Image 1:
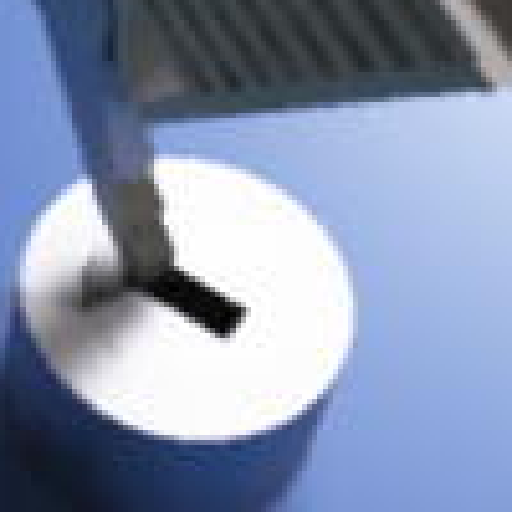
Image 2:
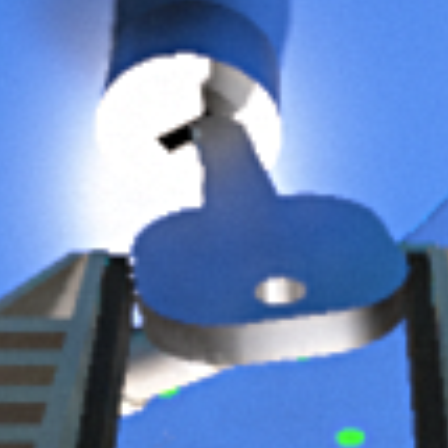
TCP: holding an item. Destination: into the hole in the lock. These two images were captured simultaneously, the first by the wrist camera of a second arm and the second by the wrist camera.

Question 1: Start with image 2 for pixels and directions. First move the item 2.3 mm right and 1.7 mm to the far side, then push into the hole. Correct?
Not yet. That move goes the wrong way. Tilt the item's tail end 9° left and 16° to the far side, pivoting on its leading end. Roll it 30° counterclockwise, as seen from its tail end. Move the item 2.3 mm left and 1.7 mm to the far side. Then push it straight in.
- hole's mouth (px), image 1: [186, 295]
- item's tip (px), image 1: [149, 265]
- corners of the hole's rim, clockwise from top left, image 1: [147, 247], [252, 309], [226, 344], [120, 281]
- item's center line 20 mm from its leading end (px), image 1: [93, 59]
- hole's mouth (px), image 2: [187, 132]
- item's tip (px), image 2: [209, 126]
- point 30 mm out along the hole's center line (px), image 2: [167, 320]
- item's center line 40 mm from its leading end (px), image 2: [277, 300]
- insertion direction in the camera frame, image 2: [0.09, -0.67, 0.74]
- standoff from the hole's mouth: 0.7 mm
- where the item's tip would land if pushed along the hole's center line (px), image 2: [209, 122]
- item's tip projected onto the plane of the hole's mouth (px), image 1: [148, 271]
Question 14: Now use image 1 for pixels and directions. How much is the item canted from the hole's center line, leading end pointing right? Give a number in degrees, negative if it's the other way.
18
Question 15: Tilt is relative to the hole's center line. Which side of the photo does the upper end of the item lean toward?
The left.
